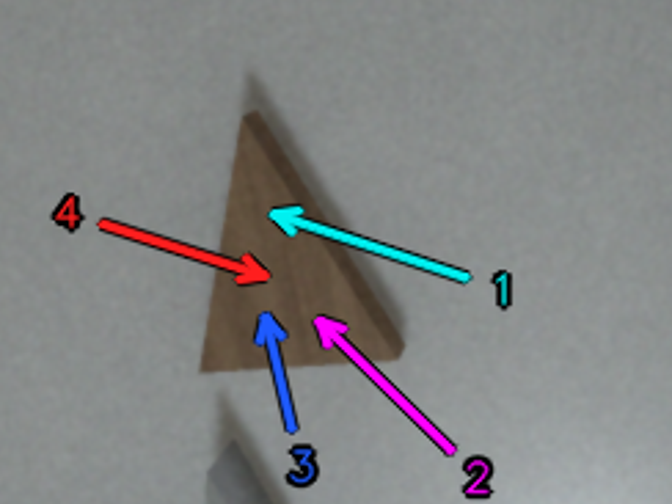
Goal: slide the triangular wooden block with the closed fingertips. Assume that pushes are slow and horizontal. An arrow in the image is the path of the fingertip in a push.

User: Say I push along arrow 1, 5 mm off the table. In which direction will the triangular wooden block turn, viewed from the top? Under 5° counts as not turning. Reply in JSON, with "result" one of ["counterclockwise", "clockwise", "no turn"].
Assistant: {"result": "counterclockwise"}

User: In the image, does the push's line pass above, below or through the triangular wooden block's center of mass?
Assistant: Above it

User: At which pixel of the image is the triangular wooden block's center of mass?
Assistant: [287, 282]

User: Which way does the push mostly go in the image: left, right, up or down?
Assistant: left

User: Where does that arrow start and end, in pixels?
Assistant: From [466, 277] to [274, 214]
